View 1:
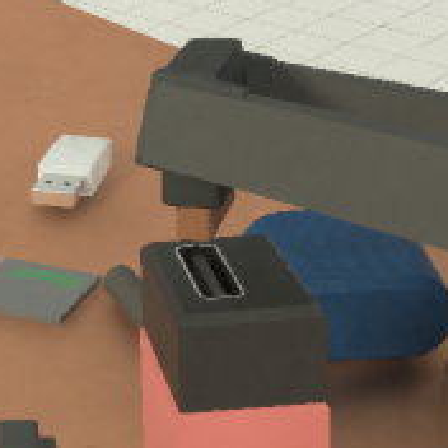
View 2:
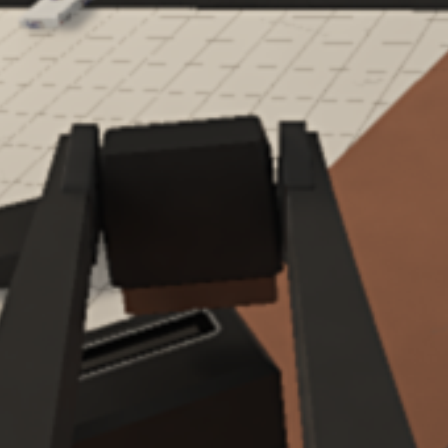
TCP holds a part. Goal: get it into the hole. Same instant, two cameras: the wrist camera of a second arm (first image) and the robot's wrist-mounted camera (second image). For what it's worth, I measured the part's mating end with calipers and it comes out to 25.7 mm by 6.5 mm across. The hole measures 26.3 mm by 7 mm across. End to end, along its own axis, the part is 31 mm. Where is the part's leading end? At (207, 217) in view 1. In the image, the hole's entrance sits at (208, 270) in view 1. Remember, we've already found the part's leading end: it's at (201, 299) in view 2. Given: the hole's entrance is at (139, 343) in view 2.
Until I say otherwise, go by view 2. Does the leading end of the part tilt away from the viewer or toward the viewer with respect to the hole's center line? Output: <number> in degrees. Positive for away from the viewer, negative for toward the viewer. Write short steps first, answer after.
Leading end at (201, 299)
30 mm back along its center line: (181, 138)
If it were straight, that would be at (183, 139)
The difference has a component of 0.3 px away from the viewer
At about 2.82 px/mm, that's 0.3 / 2.82 = 0.1 mm
Its rear end leans asin(0.1 / 30) = 0° that way
Answer: 0
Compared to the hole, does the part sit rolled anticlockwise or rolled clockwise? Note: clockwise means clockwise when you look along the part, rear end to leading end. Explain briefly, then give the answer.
Across its leading end, its midline runs from (125, 305) to (277, 292)
Matched to the hole, that would run from (128, 322) to (271, 276)
So it's rolled about 22° clockwise
Answer: clockwise
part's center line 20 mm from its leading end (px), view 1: (204, 113)
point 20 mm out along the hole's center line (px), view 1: (206, 163)
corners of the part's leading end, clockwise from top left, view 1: (203, 195), (237, 196), (211, 242), (175, 240)
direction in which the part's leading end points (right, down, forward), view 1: [0.07, 0.95, 0.30]
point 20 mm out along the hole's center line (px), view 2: (125, 240)
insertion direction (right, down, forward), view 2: [0.10, 0.95, 0.29]
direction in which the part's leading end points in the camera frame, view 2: [0.10, 0.95, 0.29]
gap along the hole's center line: 6.2 mm
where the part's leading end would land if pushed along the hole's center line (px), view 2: (205, 330)
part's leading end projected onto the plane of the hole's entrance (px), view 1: (208, 249)
